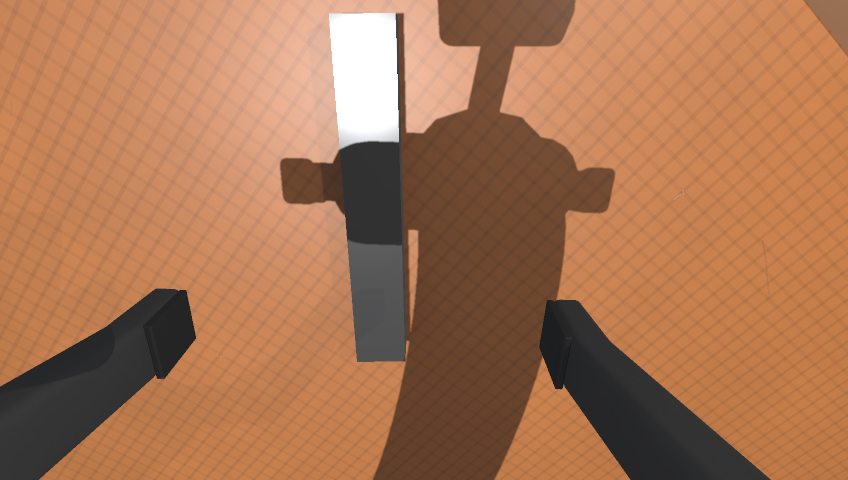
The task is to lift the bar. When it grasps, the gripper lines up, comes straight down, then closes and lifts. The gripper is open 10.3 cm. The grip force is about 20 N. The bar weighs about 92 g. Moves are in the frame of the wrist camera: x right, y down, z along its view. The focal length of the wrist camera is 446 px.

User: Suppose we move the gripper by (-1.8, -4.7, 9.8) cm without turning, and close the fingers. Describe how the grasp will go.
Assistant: It's held firmly, and lifts cleanly.

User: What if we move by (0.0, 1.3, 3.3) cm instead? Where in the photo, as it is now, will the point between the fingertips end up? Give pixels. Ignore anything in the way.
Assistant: (379, 338)

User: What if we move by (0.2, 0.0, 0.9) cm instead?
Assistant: (379, 314)

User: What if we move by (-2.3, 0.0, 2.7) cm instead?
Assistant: (312, 305)

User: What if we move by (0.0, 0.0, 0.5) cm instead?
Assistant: (370, 316)

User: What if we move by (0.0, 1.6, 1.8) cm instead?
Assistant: (374, 358)

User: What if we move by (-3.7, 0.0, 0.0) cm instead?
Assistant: (243, 318)

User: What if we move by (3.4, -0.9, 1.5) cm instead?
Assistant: (476, 284)

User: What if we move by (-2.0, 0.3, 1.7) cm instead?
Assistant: (315, 320)
